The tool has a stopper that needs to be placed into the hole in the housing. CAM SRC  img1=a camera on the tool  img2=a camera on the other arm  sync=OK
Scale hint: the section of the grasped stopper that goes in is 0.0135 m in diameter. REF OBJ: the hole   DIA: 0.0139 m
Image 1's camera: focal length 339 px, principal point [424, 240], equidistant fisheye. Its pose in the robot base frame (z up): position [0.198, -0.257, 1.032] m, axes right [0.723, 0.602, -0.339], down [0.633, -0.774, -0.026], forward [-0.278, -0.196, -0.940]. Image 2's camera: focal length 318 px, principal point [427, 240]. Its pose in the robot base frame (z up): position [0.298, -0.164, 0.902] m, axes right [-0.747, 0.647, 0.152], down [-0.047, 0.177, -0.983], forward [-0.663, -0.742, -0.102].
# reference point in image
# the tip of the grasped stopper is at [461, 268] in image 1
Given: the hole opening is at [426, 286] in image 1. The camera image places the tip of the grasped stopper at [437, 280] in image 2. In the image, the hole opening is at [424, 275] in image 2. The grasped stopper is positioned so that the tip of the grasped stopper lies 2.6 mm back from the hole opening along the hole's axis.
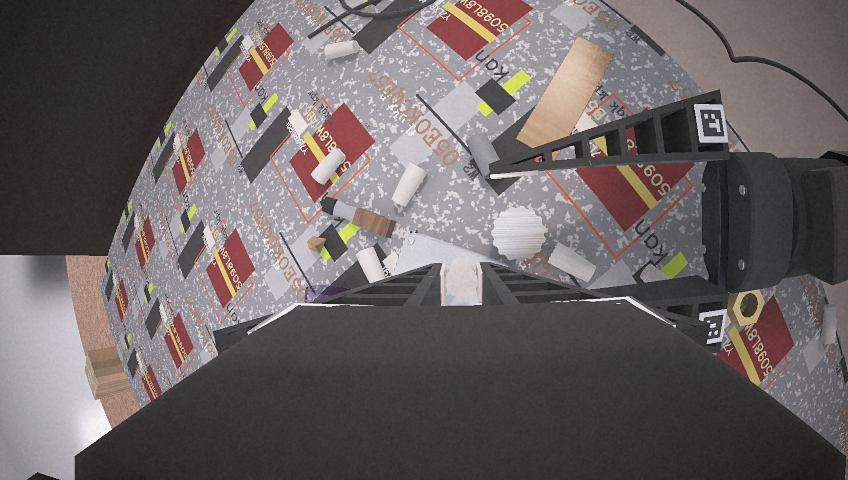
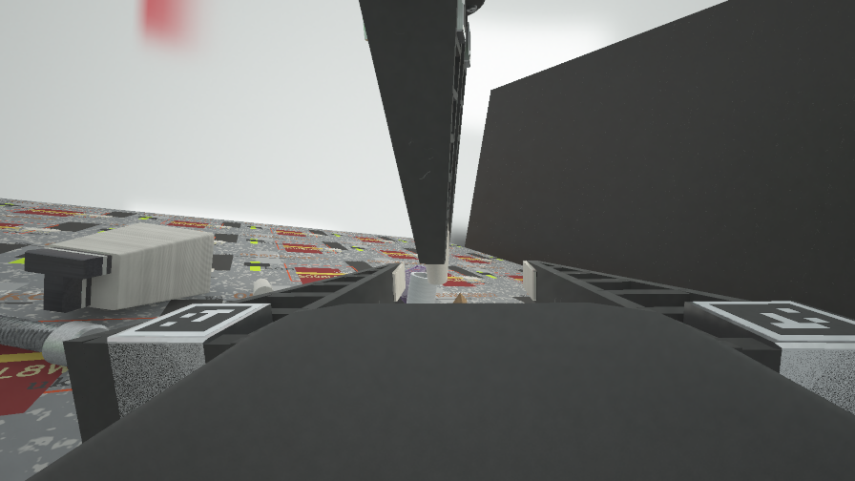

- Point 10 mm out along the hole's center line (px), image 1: [420, 288]
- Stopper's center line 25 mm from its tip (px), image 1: [461, 279]
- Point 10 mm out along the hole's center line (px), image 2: [427, 259]
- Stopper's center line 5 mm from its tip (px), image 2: [437, 272]
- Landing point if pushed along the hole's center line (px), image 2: [436, 284]
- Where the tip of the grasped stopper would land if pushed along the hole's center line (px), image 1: [462, 267]
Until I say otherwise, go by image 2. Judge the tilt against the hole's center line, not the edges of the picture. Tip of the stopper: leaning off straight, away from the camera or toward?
Away
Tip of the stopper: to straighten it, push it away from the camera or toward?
Toward
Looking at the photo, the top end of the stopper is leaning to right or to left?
left
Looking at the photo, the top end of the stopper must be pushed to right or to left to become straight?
right
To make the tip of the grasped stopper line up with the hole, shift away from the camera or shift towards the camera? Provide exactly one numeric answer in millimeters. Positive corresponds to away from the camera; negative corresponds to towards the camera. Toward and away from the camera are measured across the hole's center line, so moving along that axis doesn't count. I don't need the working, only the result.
+20.8
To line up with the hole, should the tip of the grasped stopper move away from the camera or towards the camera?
Away
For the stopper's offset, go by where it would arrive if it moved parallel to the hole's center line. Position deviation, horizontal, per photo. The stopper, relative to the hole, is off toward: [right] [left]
Right
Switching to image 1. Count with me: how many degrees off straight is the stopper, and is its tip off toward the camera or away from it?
11 degrees, away from the camera.
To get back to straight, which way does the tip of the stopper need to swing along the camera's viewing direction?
Toward the camera
